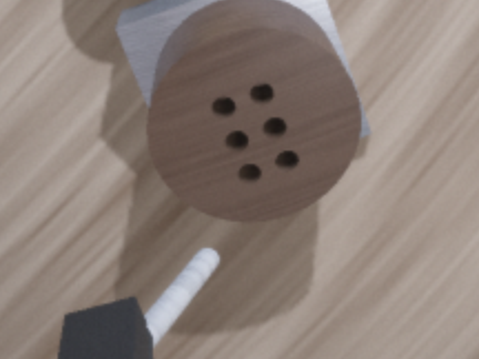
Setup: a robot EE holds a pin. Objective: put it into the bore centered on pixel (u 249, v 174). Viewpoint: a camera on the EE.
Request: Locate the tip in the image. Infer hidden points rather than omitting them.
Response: [208, 257]

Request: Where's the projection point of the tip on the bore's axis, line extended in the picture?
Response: [258, 241]

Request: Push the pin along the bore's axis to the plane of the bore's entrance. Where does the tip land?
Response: [208, 188]

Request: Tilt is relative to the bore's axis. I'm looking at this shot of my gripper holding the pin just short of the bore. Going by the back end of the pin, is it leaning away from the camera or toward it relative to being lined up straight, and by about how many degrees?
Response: Toward the camera, 7°

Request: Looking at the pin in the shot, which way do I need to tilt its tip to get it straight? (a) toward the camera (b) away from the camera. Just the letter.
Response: a

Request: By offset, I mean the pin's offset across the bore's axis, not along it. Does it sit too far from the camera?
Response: Yes.

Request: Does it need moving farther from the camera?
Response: No.
